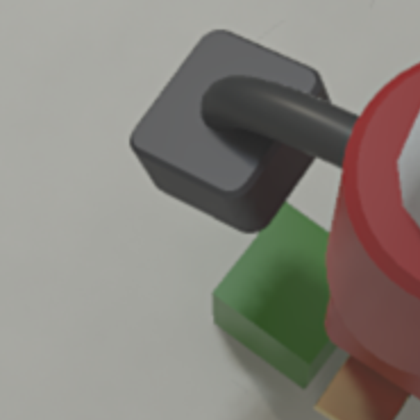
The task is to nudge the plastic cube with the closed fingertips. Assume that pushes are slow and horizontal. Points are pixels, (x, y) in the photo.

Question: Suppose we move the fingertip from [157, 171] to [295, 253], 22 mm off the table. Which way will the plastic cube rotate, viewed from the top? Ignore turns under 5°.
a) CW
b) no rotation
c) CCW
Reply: a

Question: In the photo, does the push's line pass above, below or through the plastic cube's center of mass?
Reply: Above it

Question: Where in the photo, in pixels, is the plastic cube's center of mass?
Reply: [294, 297]

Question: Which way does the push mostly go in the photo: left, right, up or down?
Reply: right
